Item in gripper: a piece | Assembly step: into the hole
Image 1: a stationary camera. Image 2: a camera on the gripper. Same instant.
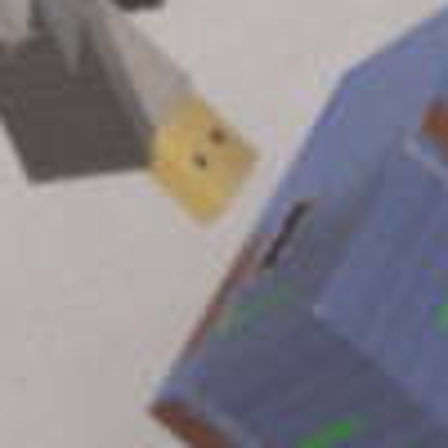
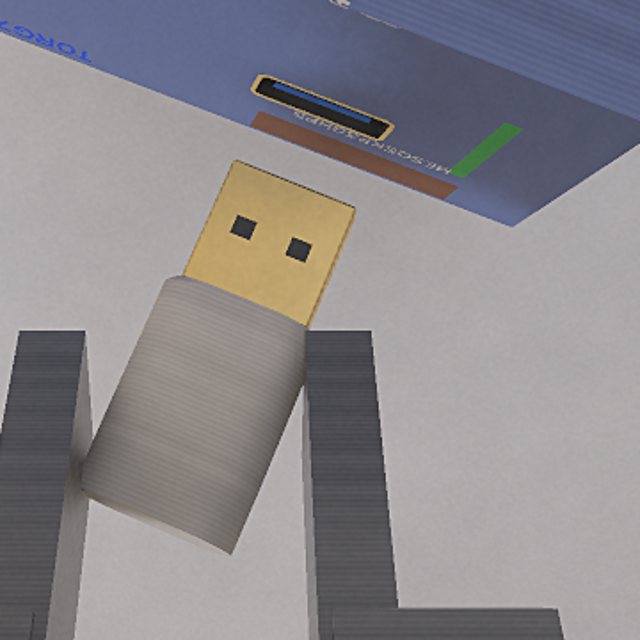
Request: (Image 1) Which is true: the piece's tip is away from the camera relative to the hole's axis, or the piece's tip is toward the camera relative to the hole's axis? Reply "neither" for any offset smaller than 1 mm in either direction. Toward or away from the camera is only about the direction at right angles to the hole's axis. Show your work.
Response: Image 1: tip at [231, 191], hole at [284, 236]
Image 2: tip at [294, 189], hole at [321, 107]
Let g be the gap along the axis, d the offset away from image 1's camera, and s the offset downward in image 1
s ≈ 0.0 mm
In image 1 it looks 8.1 mm out along the axis: 0.97 g + 0.24 d = 8.1
In image 2 it looks 0.1 mm across the axis (right is positive): -0.7 d + 0.71 s = 0.1
Solving: g = 8.4 mm, d = -0.1 mm
Final answer: neither

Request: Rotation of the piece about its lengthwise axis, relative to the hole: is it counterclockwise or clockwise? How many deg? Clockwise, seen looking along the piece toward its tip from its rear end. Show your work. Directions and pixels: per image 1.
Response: Across its tip, its midline runs from [220, 200] to [243, 182]
Matched to the hole, that would run from [221, 198] to [242, 184]
So it's rolled about 10° counterclockwise
Final answer: 10° counterclockwise

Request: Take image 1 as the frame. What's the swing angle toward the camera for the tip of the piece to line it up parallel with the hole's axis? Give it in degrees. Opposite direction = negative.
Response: -3

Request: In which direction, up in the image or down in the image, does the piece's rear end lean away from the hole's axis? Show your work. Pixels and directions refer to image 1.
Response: Tip at [231, 191]
10 mm back along its center line: [171, 133]
If it were straight, that would be at [168, 137]
The difference has a component of 4.6 px up in the image
At about 8.49 px/mm, that's 4.6 / 8.49 = 0.5 mm
Its rear end leans asin(0.5 / 10) = 3° that way, so its tip points down in the image
Final answer: Up
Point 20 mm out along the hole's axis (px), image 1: [158, 128]
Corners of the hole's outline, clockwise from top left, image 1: [293, 207], [316, 192], [274, 265], [251, 279]
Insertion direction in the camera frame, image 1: [0.70, 0.62, 0.35]
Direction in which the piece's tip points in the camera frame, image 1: [0.68, 0.67, 0.30]
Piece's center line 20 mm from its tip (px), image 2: [207, 391]
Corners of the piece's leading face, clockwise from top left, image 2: [233, 157], [358, 207], [354, 221], [233, 173]
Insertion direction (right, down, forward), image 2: [0.32, -0.89, 0.32]
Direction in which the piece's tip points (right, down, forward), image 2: [0.39, -0.87, 0.31]
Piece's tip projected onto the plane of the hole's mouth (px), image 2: [322, 107]
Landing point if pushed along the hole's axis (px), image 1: [284, 236]

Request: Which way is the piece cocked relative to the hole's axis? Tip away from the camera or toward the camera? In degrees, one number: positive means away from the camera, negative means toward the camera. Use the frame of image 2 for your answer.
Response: 0
